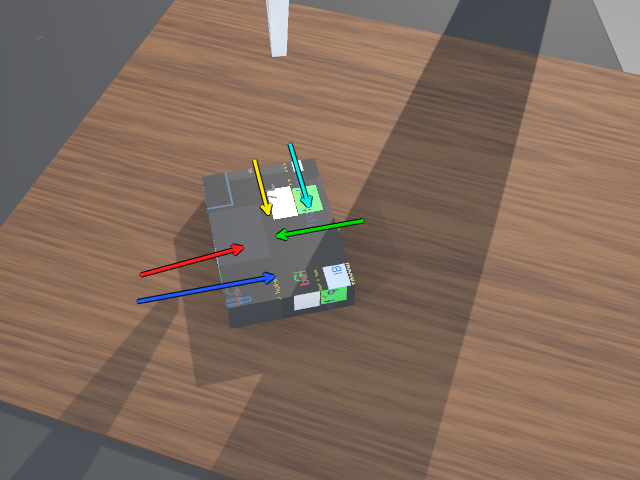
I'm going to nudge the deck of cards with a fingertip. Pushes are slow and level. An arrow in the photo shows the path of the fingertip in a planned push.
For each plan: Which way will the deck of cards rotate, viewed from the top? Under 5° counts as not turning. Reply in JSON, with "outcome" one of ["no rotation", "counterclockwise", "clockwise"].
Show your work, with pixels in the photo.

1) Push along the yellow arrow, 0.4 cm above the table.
Center of mass: (274, 238)
Path: (254, 160) to (268, 213)
The line of the push goes through the center of mass.
That leaves almost no lever to turn it.
Answer: {"outcome": "no rotation"}
